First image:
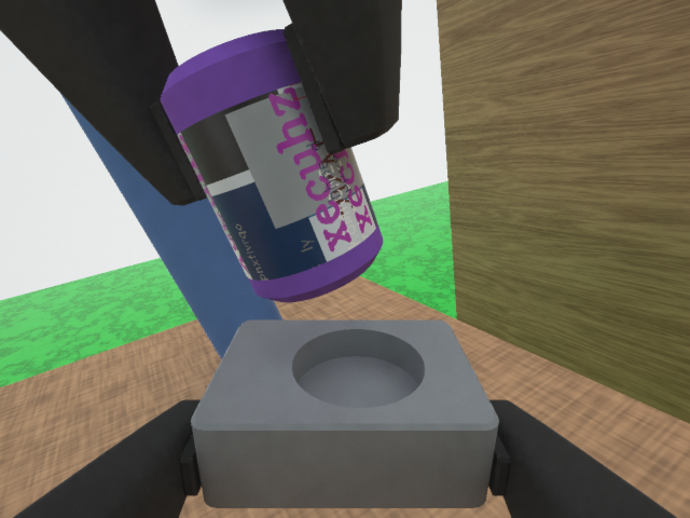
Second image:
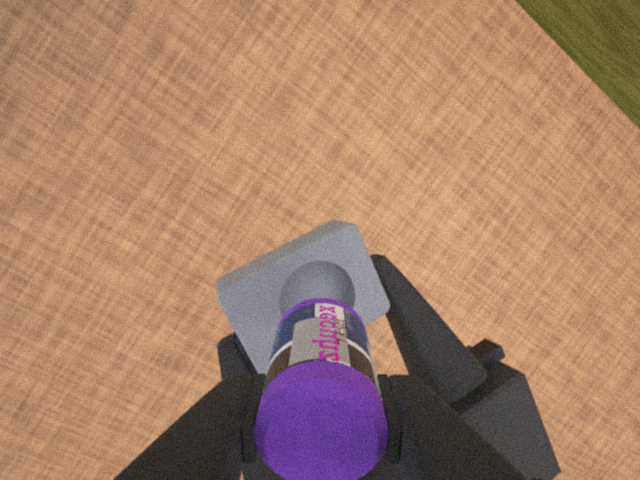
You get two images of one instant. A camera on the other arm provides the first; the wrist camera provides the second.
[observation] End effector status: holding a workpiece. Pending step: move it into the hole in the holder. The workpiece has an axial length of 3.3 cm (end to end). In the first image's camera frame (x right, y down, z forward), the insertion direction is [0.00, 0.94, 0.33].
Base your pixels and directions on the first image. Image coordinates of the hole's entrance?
(358, 362)
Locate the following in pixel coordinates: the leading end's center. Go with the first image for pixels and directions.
(322, 272)
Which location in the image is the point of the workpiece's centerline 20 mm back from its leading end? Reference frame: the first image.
(273, 154)
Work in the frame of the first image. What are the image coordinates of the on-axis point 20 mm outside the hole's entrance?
(359, 259)
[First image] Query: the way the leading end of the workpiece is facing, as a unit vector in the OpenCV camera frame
[0.35, 0.88, 0.32]
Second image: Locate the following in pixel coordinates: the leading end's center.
(321, 335)
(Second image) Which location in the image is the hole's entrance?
(318, 299)
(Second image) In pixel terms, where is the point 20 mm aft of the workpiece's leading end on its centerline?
(321, 389)
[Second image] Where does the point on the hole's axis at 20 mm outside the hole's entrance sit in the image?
(343, 322)
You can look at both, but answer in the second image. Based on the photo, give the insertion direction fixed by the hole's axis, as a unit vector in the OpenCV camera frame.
[-0.31, -0.12, 0.94]
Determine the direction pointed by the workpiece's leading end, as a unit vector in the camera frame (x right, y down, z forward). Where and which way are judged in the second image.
[0.00, -0.28, 0.96]
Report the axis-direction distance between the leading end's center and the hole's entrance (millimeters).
18
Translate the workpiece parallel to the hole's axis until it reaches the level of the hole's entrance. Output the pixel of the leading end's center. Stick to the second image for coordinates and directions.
(302, 312)
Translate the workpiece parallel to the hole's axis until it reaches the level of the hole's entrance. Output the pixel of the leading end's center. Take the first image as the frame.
(324, 365)
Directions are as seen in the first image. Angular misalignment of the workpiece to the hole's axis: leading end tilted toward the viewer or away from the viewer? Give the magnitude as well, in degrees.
0°
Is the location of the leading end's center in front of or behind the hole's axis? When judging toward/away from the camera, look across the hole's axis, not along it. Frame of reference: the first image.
in front
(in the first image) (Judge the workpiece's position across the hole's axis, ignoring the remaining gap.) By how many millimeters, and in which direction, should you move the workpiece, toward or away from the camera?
1 mm away from the camera
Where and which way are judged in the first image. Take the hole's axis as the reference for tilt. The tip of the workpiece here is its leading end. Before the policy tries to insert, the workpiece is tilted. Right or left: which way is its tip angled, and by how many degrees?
Right, 20 degrees
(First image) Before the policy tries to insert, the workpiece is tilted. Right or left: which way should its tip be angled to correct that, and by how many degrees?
Left, 20 degrees
